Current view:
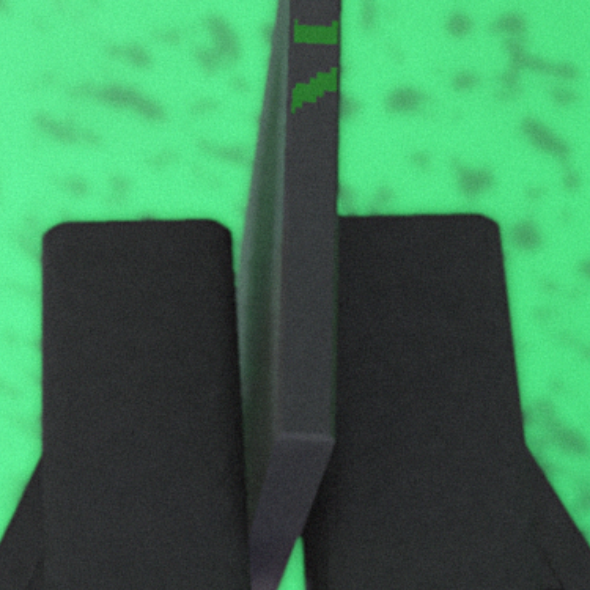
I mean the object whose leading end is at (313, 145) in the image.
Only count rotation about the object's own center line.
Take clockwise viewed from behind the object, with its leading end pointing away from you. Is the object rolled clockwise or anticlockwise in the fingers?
anticlockwise
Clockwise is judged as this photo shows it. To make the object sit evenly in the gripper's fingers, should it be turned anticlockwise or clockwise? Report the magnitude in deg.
anticlockwise, 4.8°
